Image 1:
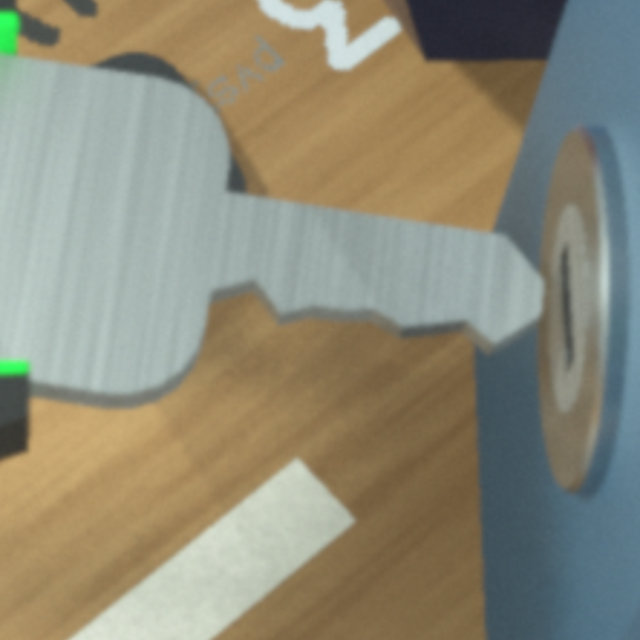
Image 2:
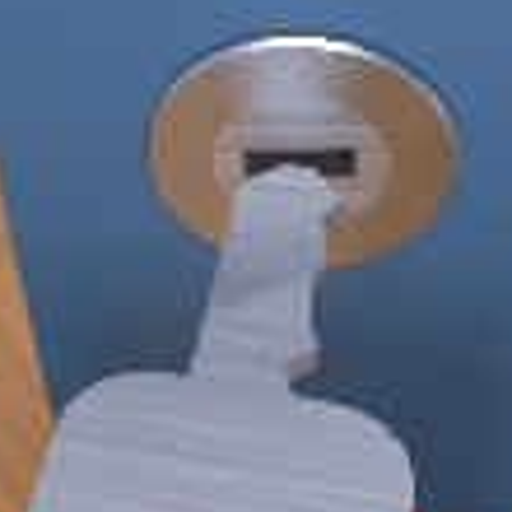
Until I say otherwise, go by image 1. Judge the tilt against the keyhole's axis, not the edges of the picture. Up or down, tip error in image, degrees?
Down 6.2°

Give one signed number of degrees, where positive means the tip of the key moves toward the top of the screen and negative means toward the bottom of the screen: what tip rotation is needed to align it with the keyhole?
6.2

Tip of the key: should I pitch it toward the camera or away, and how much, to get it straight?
Away, 3.3°

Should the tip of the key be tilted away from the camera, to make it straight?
Yes

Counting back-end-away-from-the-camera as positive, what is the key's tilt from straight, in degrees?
3.3 degrees
